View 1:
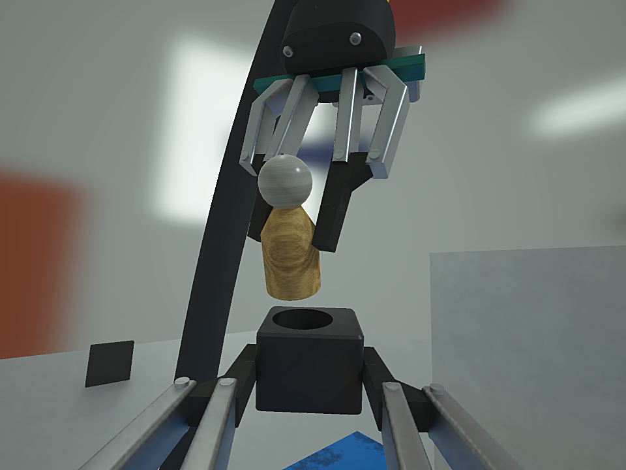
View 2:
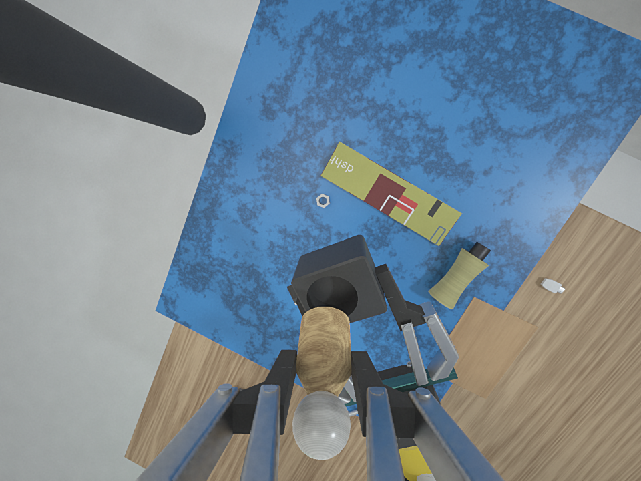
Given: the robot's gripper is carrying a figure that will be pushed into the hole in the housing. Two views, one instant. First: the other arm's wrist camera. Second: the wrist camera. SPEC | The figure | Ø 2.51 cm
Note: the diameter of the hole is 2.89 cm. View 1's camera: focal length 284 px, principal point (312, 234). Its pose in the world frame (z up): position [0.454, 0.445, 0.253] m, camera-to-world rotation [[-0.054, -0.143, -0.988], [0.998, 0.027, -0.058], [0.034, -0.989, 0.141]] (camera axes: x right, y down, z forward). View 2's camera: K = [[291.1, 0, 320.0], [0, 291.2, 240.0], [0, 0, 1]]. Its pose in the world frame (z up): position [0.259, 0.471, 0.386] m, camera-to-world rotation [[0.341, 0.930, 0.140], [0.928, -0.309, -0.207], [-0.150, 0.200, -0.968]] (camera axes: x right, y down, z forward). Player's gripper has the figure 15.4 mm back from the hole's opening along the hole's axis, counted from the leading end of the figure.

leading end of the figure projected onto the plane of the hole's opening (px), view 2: (327, 304)
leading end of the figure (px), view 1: (293, 287)
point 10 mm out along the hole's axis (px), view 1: (303, 297)
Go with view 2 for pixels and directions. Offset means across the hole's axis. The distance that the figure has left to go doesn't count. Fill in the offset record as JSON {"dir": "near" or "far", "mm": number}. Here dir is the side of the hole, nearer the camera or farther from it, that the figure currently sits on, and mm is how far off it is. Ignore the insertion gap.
{"dir": "far", "mm": 4.5}
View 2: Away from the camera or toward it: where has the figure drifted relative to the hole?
Away from it
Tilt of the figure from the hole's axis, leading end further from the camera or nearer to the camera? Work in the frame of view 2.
nearer
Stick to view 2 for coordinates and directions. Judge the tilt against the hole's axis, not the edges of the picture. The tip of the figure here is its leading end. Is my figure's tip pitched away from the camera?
No.
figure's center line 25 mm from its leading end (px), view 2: (323, 367)
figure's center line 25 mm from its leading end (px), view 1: (289, 236)
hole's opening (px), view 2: (332, 298)
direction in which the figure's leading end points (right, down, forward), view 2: [0.05, -0.60, 0.80]
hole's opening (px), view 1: (302, 318)
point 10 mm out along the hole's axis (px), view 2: (331, 309)
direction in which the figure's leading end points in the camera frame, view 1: [0.05, 0.95, 0.29]
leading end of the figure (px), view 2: (325, 321)
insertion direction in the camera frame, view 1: [-0.02, 1.00, 0.05]
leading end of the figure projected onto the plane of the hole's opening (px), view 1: (293, 319)
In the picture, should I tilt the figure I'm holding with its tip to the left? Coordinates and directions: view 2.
No
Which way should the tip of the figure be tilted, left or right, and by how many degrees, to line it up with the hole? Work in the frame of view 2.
Right, 3 degrees
